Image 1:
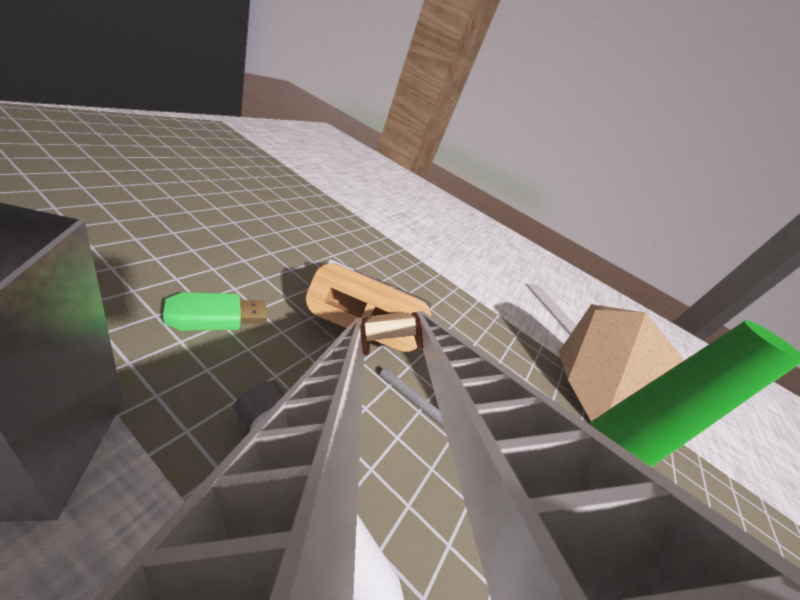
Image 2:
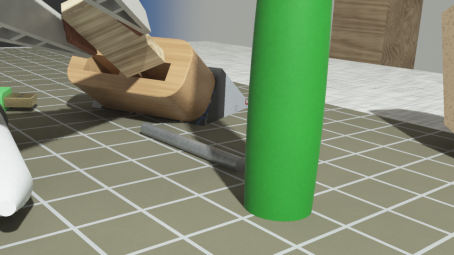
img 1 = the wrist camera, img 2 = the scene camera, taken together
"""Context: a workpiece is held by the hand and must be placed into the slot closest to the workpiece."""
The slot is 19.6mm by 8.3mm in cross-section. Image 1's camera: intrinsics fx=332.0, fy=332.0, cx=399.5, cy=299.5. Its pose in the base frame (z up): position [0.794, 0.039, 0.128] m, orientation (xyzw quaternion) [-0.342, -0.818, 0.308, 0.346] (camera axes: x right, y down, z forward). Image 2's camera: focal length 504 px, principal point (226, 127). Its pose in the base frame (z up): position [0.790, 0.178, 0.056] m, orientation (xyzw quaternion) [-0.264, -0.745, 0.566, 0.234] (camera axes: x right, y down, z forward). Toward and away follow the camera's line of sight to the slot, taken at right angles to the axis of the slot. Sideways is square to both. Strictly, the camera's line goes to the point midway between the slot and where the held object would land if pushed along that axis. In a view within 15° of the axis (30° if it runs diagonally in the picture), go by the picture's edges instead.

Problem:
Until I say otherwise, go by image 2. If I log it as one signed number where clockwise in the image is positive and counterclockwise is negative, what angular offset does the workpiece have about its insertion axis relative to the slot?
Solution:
-30°

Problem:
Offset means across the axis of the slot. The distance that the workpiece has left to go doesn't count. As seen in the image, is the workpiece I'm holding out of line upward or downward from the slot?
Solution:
upward

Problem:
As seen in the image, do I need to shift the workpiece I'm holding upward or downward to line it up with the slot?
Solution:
downward

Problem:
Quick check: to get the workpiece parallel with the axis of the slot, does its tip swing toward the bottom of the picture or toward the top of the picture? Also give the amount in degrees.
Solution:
0 degrees
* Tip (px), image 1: (390, 320)
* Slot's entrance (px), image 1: (389, 321)
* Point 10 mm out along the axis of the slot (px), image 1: (390, 324)
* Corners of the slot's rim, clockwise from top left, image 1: (375, 306), (411, 321), (404, 337), (368, 321)
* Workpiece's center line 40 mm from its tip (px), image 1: (390, 328)
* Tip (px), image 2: (145, 64)
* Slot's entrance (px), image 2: (148, 69)
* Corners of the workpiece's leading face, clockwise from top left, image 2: (126, 65), (163, 50), (165, 62), (127, 77)
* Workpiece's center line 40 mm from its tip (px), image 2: (89, 7)
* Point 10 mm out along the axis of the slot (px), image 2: (136, 58)
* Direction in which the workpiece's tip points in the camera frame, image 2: [0.35, 0.39, 0.85]
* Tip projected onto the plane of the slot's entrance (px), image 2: (148, 67)
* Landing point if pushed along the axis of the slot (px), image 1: (390, 320)
